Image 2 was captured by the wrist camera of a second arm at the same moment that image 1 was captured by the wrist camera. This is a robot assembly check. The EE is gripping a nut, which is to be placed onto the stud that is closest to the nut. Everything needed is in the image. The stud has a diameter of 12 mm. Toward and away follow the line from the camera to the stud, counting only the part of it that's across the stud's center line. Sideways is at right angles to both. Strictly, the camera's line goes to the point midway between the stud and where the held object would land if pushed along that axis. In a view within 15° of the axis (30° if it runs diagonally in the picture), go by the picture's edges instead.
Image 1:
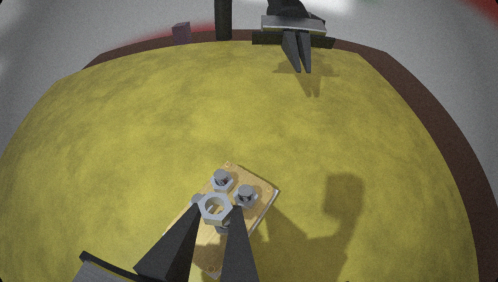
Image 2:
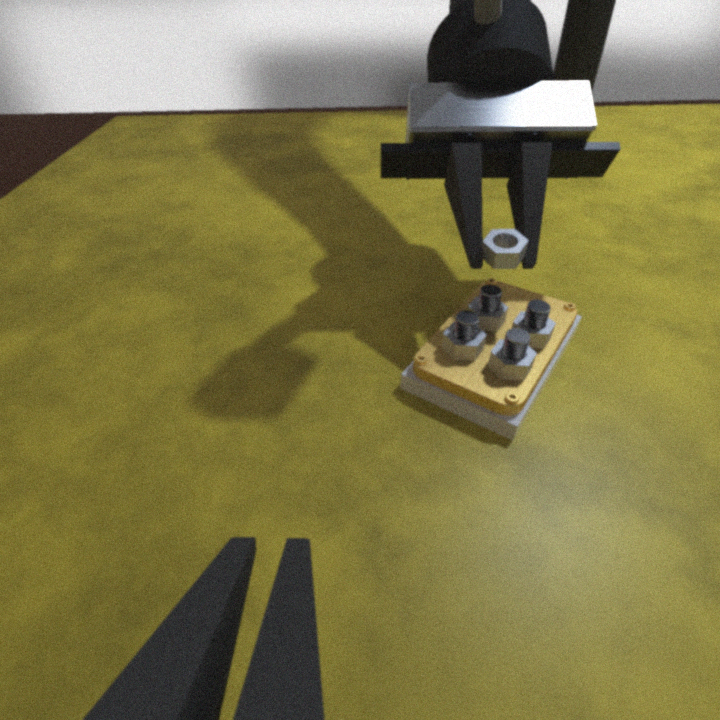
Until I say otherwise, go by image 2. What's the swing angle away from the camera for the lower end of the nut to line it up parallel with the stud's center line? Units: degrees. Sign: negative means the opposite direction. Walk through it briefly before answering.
Lower end at (502,257)
10 mm back along its center line: (505,241)
If it were straight, that would be at (506,239)
The difference has a component of 1.6 px nearer to the camera
At about 0.93 px/mm, that's 1.6 / 0.93 = 1.7 mm
Its upper end leans asin(1.7 / 10) = 10° that way, so its lower end points further from the camera
Final answer: -10
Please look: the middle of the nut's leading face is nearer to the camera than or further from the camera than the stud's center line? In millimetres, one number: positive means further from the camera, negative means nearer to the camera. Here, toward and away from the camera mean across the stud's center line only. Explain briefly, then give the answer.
Image 2: lower end at (502,257), stud at (491,289)
Image 1: lower end at (216,212), stud at (223,218)
Let g be the gap along the axis, d the offset away from image 2's camera, and s the offset to the right in image 2
s ≈ 2.2 mm
In image 2 it looks 17.3 mm out along the axis: 0.85 g + 0.53 d = 17.3
In image 1 it looks 5.5 mm out along the axis: 0.28 g - 0.7 d + 0.65 s = 5.5
Solving: g = 19.2 mm, d = 1.9 mm
Final answer: 1.9
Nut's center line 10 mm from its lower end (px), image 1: (214,205)
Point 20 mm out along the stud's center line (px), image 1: (220,210)
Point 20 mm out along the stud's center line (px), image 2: (497,256)
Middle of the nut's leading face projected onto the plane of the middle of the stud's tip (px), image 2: (495,288)
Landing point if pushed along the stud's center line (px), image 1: (219,219)
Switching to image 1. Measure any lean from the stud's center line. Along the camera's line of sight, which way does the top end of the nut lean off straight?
Away from the camera
